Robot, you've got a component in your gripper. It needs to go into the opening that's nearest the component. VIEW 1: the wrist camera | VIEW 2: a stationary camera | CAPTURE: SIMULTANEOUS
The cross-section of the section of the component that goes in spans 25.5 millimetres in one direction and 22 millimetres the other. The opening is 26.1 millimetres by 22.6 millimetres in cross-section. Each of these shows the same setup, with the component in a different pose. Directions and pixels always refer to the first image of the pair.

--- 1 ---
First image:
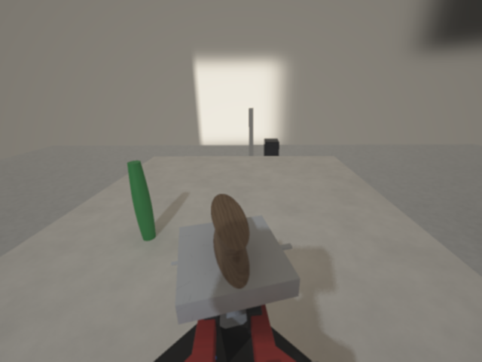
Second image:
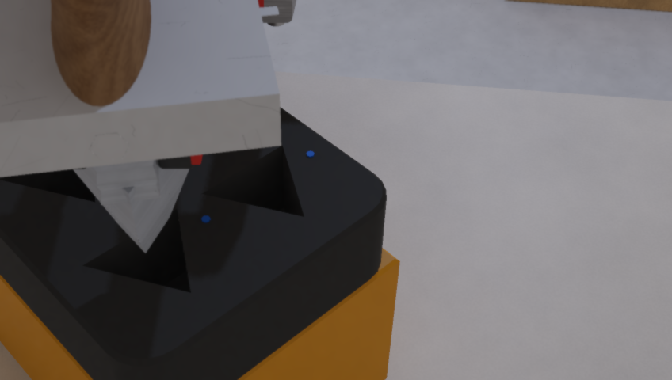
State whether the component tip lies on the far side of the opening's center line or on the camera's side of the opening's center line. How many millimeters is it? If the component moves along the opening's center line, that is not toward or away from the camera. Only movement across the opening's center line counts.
Far side, 2.7 mm

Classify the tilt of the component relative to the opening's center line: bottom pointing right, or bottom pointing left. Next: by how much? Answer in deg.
0.0 degrees
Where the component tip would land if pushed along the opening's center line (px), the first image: [233, 332]

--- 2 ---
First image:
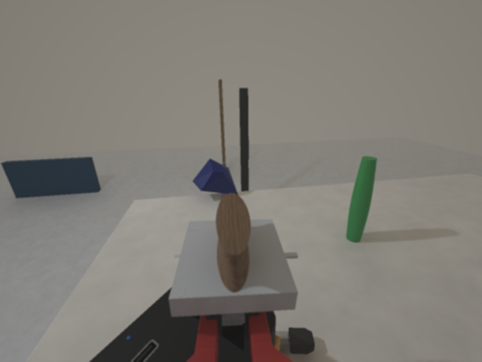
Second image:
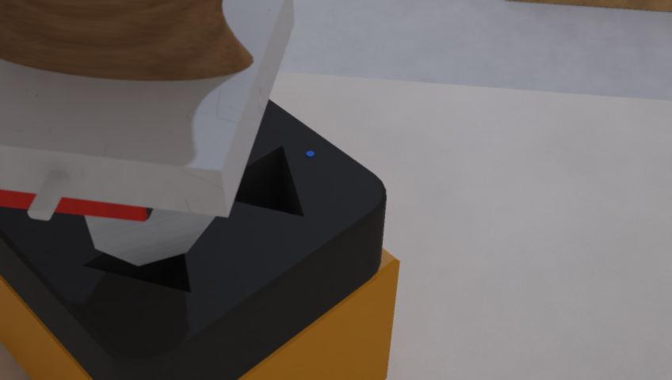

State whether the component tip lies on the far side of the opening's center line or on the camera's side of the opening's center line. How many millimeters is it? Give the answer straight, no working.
Far side, 2.5 mm

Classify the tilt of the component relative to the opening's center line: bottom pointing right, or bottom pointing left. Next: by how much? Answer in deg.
Left, 2.0 degrees
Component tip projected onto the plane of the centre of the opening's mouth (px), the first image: [232, 323]

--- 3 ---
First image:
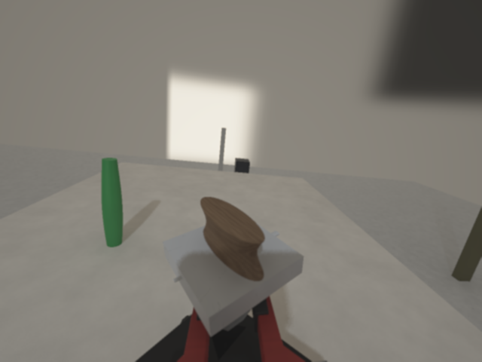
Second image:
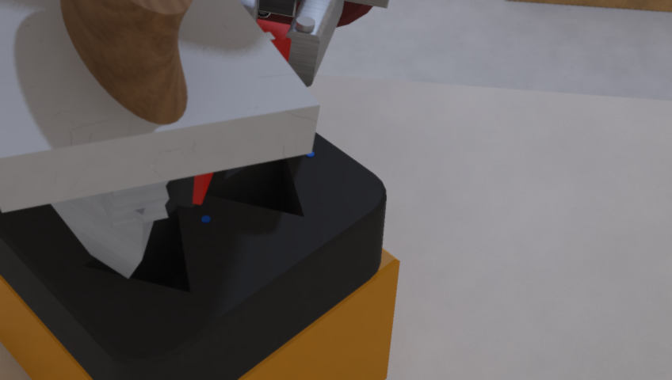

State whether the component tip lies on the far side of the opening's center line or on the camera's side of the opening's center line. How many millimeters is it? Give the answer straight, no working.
Far side, 5.8 mm

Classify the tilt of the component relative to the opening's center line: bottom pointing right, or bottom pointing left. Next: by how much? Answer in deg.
Right, 6.8 degrees
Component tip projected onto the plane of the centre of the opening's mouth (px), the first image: [232, 326]
